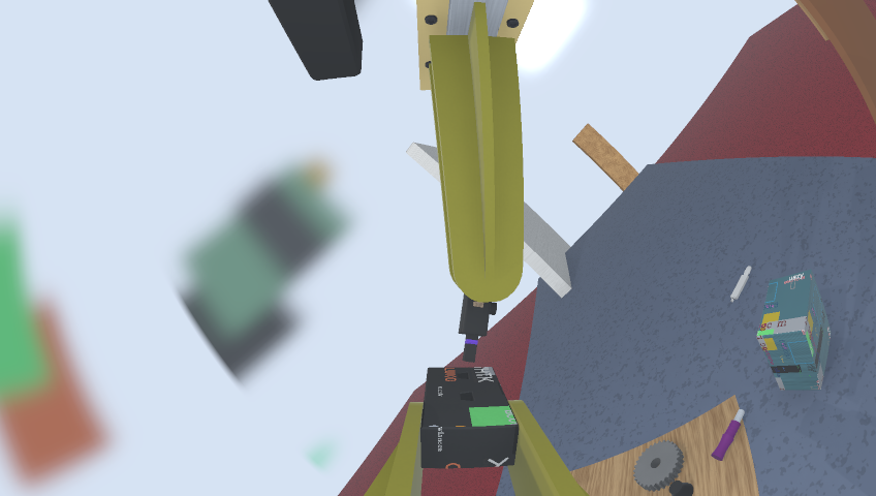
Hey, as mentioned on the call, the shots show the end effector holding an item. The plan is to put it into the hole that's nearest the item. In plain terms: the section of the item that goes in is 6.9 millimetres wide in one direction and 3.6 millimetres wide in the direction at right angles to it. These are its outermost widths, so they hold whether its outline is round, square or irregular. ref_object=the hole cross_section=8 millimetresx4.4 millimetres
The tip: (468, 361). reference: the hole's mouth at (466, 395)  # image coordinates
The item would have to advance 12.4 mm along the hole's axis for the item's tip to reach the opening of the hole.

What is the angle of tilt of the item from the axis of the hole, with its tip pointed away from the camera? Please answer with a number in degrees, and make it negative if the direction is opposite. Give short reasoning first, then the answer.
If it were straight, the item would be seen about 70° from end-on
It's seen about 88° from end-on
Its back end leans 88 - 70 = 18° farther from the camera, so its tip points closer to the camera
Answer: -18

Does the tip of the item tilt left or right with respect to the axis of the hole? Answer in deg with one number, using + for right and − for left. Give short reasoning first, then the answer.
Tip at (468, 361)
20 mm back along its center line: (475, 307)
If it were straight, that would be at (469, 306)
The difference has a component of 6.5 px right
At about 2.82 px/mm, that's 6.5 / 2.82 = 2.3 mm
Its back end leans asin(2.3 / 20) = 7° that way, so its tip points left
Answer: -7

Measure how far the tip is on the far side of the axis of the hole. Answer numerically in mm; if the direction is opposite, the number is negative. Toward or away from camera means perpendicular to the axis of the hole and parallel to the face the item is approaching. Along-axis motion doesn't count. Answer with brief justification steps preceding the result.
Tip at (468, 361), hole at (466, 395)
Gap along the axis ≈ 12.4 mm
Pushed straight in, it lands at (467, 392)
Its miss has a component of 3.3 px farther from the camera
Scale that way ≈ 1.17 px/mm
Offset = 3.3 / 1.17 = 2.8 mm
Answer: 2.8

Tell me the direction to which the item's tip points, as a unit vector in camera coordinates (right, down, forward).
[-0.15, 0.94, -0.30]

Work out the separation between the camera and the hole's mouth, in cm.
11.6 cm

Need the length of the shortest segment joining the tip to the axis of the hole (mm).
2.9 mm
